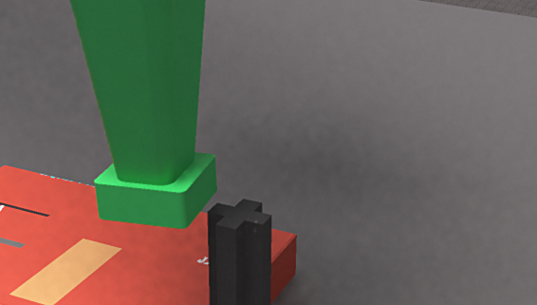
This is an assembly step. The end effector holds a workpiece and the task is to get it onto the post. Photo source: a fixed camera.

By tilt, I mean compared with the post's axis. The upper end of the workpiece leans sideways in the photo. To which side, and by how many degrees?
Left, 2°
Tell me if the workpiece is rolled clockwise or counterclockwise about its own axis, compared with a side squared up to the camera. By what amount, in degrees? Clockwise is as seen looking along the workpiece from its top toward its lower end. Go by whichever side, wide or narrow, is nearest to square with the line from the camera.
25° clockwise
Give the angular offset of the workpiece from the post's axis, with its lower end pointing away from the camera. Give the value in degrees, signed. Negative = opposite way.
-1
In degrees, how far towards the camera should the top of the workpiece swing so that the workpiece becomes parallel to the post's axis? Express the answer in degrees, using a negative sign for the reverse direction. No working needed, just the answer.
1
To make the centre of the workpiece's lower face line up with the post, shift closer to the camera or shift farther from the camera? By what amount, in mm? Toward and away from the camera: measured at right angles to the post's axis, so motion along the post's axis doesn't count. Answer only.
3.9 mm farther
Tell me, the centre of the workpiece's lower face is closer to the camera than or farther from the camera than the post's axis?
Closer
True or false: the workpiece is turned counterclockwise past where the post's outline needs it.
True
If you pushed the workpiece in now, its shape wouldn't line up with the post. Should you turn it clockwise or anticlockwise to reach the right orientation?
Turn it clockwise.
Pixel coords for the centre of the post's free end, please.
x=239, y=213
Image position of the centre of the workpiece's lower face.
x=159, y=204
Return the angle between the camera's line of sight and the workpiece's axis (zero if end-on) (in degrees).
64
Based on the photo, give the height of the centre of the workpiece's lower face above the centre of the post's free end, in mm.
5.0
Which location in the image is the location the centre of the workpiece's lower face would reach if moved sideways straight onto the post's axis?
x=239, y=193
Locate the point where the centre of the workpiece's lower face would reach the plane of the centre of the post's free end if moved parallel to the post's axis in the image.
x=160, y=223
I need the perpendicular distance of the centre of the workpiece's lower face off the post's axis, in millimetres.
17.9
